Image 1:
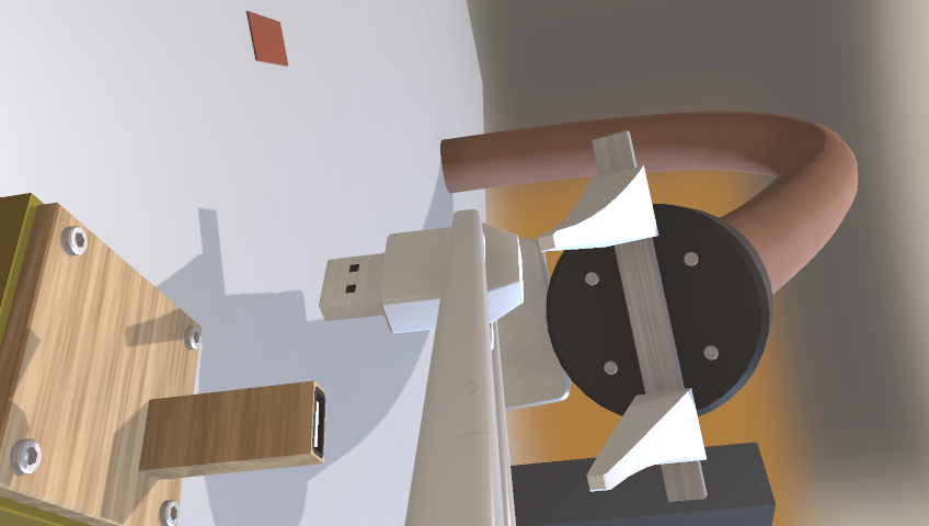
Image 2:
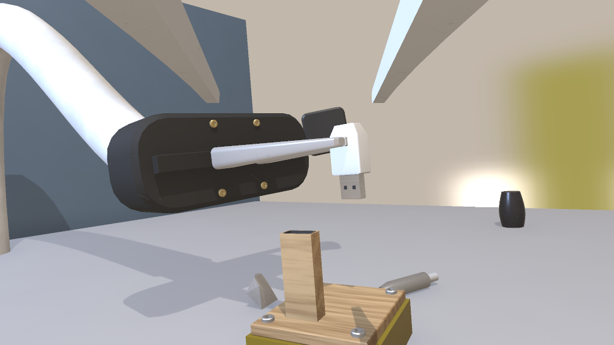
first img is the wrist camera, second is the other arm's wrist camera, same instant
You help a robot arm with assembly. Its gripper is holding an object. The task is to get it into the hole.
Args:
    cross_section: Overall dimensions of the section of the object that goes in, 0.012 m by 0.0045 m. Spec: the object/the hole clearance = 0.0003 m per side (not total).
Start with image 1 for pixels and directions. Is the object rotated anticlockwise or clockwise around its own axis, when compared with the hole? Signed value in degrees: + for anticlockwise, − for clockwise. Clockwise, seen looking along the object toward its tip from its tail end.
-16
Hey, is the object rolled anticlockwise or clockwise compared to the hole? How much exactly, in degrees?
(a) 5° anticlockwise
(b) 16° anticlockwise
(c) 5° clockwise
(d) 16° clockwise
d
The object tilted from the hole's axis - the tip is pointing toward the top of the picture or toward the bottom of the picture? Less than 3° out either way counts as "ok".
ok
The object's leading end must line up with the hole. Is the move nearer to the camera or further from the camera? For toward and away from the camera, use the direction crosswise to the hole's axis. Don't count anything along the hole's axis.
further
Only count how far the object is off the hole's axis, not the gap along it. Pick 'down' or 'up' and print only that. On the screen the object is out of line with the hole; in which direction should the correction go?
down
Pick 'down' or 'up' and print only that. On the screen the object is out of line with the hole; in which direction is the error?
up
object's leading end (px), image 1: (326, 290)
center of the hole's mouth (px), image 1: (319, 422)
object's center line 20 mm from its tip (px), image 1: (431, 278)
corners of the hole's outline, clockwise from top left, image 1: (316, 389), (324, 397), (321, 454), (313, 448)
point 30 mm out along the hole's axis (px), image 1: (458, 407)
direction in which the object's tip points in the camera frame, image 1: [-0.98, 0.11, 0.13]
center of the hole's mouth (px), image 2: (299, 232)
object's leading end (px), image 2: (353, 198)
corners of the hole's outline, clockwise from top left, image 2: (284, 233), (290, 230), (314, 231), (309, 233)
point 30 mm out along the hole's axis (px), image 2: (294, 164)
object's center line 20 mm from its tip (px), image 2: (349, 158)
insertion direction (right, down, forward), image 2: [0.07, 1.00, 0.02]
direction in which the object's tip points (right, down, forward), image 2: [0.09, 1.00, 0.02]
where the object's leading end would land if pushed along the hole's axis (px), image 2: (355, 221)
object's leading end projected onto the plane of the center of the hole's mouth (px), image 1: (269, 297)
